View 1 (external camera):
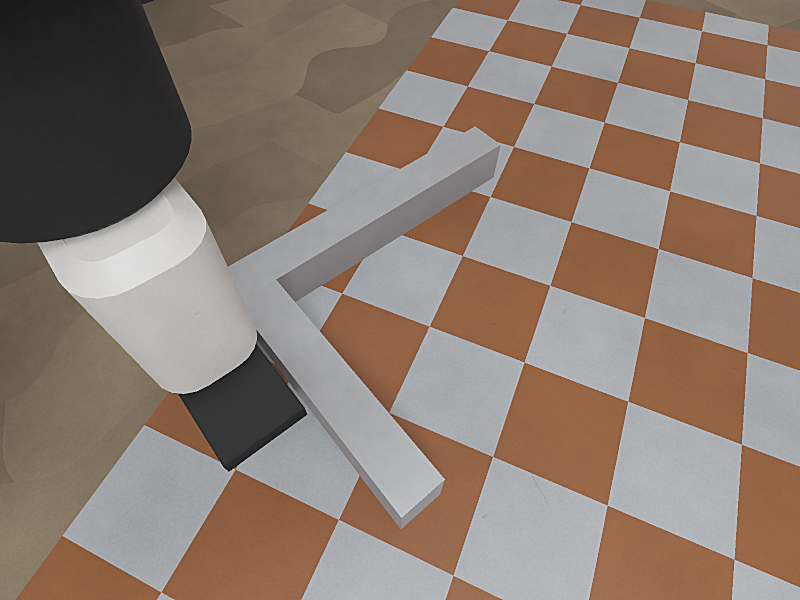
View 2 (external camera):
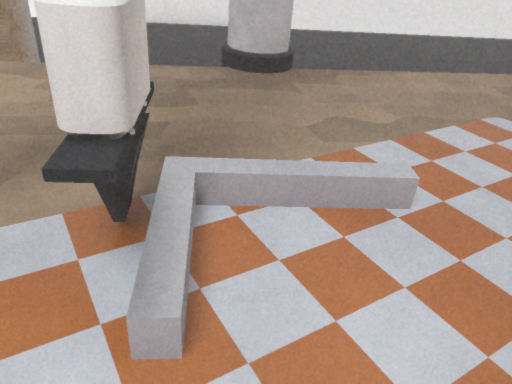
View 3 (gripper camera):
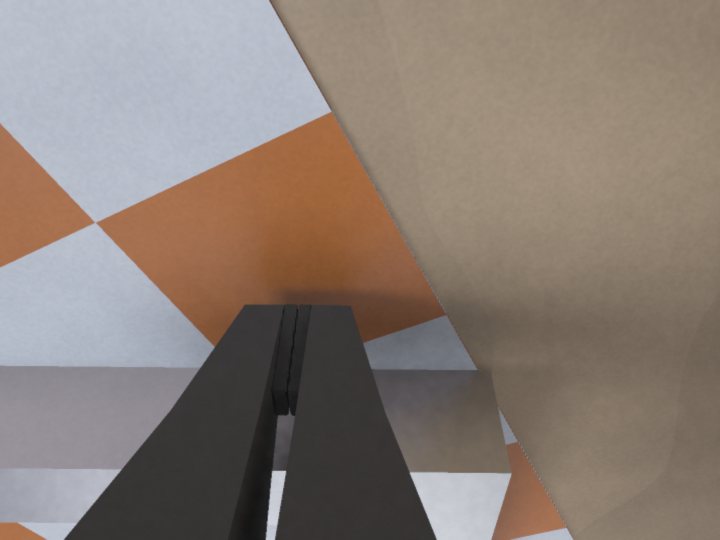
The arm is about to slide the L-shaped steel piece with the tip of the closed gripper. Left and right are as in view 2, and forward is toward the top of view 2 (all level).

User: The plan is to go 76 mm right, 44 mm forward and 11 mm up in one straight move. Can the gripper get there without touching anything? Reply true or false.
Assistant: false
